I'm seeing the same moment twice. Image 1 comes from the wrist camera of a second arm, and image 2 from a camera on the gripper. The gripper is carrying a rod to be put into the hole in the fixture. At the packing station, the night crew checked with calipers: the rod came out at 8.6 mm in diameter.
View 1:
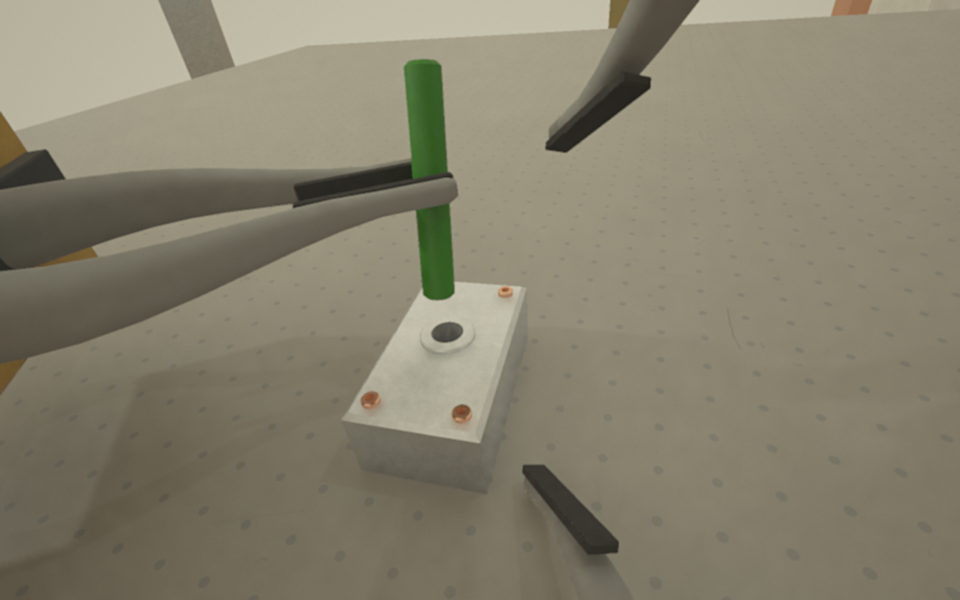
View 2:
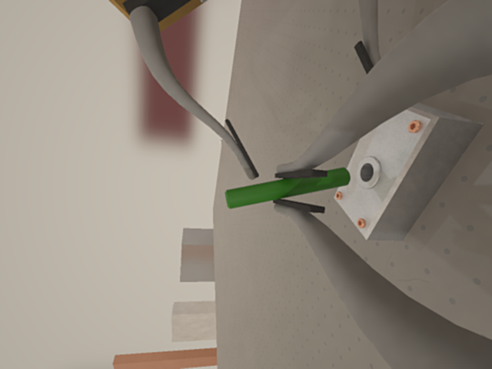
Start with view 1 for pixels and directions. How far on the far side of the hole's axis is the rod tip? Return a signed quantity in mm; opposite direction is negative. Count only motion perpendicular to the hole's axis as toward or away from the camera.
+2
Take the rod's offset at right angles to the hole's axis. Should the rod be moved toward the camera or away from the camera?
toward the camera
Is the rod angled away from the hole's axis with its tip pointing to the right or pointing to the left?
left
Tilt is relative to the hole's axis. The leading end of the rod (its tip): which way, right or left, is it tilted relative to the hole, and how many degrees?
Left, 5°
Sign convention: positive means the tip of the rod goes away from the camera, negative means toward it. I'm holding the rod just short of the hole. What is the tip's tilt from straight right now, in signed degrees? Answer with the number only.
-16
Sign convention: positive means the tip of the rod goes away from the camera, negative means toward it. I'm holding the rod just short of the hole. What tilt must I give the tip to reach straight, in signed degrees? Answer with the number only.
16
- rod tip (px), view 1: (439, 296)
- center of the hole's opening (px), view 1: (447, 332)
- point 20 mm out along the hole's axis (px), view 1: (436, 270)
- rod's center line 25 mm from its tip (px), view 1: (432, 200)
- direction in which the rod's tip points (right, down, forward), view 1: [0.04, 0.94, 0.34]
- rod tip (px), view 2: (346, 176)
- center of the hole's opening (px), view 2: (366, 172)
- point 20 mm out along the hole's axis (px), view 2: (327, 168)
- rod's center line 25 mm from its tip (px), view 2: (293, 186)
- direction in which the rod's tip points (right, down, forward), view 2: [0.98, -0.19, 0.08]
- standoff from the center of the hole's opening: 10 mm
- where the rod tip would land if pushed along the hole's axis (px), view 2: (366, 177)
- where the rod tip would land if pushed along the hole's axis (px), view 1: (444, 326)
